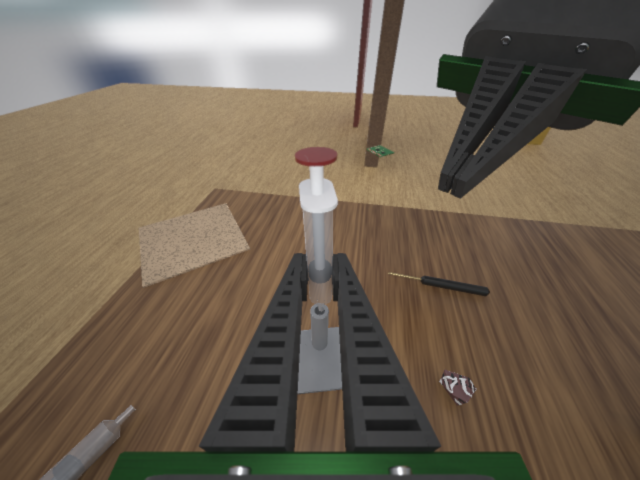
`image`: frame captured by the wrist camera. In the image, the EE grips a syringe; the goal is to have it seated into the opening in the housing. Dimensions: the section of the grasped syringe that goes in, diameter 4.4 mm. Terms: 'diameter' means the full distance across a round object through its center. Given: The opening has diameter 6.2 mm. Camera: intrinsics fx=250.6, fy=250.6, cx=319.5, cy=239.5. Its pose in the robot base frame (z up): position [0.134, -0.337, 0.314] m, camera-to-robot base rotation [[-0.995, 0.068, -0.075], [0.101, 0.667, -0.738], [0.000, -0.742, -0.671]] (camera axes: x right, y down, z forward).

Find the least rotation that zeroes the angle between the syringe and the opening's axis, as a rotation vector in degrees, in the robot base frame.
[-3, -1, 0]
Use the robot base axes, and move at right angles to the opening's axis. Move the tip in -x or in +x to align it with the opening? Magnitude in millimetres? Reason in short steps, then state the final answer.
Move right ≈ -1.0 mm, along [-0.99, 0.10, 0.00]
Move away from the camera ≈ 1.0 mm, along [-0.10, -0.99, 0.00]
x: -1.0 × -0.99 + 1.0 × -0.1 = 0.9 mm
So: 0.9 mm +x
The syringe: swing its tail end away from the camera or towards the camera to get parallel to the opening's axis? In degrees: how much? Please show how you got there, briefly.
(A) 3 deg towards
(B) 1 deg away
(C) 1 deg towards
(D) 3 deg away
Tip at [321, 308]
50 mm back along its center line: [319, 242]
If it were straight, that would be at [321, 246]
The difference has a component of 4.0 px away from the camera
At about 1.52 px/mm, that's 4.0 / 1.52 = 2.6 mm
Its tail end leans asin(2.6 / 50) = 3° that way, so its tip points towards the camera
So: A
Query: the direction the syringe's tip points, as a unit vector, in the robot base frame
[-0.02, 0.06, -1.00]
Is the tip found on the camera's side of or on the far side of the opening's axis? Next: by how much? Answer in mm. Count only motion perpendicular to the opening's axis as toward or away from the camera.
1.0 mm to the camera's side
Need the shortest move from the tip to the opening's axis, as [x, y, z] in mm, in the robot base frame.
[0.9, -1.1, 0.0]
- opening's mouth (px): [319, 310]
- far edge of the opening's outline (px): [319, 306]
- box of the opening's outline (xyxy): [314, 306, 324, 315]
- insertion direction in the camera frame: [0.00, 0.74, 0.67]
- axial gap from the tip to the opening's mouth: 3.6 mm
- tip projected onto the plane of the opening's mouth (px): [321, 312]
